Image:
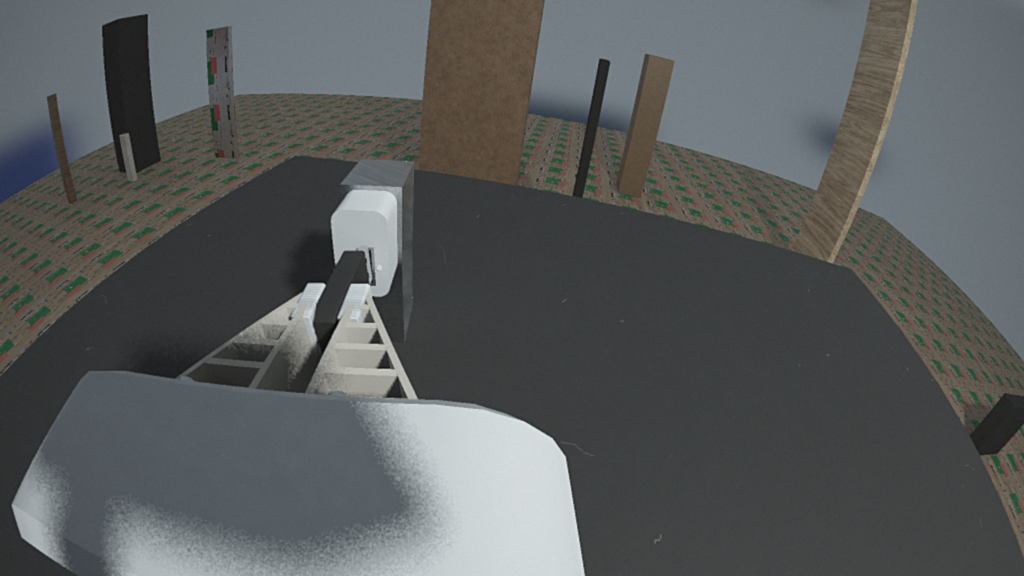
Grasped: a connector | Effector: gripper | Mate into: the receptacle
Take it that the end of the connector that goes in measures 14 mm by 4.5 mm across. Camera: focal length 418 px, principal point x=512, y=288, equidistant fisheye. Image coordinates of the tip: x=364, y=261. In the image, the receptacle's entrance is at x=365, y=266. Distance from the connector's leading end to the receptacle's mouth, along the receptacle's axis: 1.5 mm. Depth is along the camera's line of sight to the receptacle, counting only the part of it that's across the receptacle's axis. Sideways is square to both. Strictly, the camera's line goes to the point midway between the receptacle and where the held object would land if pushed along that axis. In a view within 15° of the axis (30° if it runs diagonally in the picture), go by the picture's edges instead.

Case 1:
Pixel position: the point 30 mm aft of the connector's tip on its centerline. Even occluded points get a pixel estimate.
x=342, y=313

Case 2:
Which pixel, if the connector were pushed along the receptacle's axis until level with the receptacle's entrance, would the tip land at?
x=365, y=259

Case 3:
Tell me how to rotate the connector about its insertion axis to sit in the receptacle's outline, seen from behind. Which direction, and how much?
Clockwise, 4 degrees

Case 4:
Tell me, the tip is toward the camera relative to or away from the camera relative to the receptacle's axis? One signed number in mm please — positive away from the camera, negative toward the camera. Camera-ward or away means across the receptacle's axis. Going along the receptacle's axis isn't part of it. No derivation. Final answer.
-2.8

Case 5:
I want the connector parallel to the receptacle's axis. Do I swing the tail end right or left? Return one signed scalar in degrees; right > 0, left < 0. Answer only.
0

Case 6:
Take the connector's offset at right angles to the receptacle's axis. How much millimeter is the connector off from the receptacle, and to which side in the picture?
1.2 mm to the left

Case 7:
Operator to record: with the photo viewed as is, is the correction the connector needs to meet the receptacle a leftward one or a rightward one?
Rightward

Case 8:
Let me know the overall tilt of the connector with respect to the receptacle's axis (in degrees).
0°
